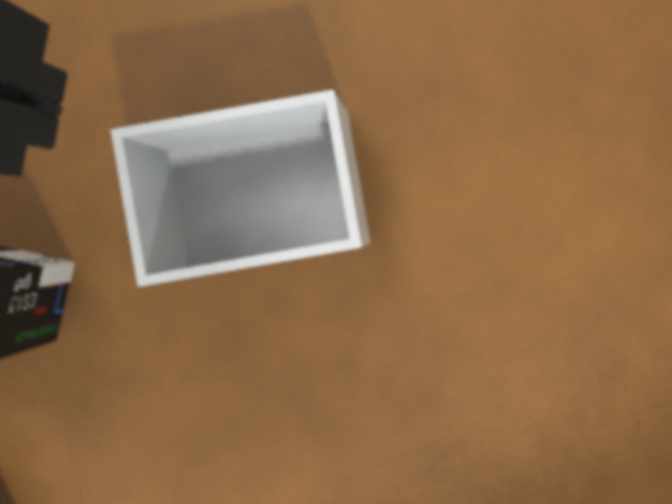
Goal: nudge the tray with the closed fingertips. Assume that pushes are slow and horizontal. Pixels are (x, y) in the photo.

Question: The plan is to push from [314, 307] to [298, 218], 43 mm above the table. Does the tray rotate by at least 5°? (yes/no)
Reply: yes
